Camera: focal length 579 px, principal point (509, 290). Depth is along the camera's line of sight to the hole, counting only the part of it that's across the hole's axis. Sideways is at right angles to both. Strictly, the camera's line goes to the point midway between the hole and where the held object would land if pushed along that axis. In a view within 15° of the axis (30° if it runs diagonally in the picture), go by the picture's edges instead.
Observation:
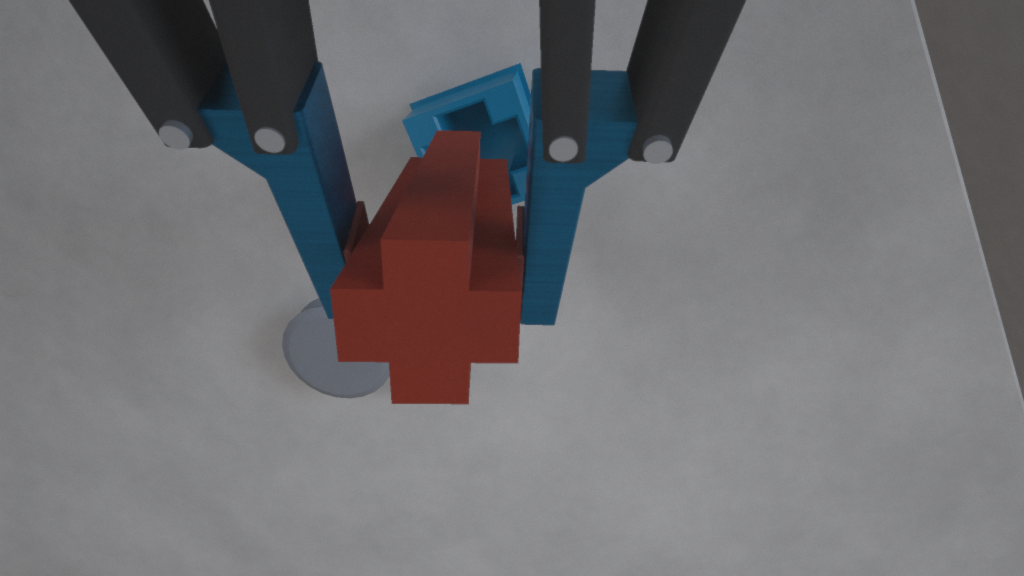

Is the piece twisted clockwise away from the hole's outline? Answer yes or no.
Yes
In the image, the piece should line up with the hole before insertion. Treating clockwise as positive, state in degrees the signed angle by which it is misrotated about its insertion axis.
+21°
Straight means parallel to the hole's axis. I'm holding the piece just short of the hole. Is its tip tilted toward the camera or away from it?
Away from the camera.
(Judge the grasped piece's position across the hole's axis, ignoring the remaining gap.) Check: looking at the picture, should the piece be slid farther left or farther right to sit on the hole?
Farther right
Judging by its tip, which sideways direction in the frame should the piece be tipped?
Right
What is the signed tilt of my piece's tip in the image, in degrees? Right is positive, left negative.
-4°
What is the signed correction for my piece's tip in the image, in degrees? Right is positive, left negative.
4°
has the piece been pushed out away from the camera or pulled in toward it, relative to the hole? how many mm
pushed out away from the camera, 3.9 mm
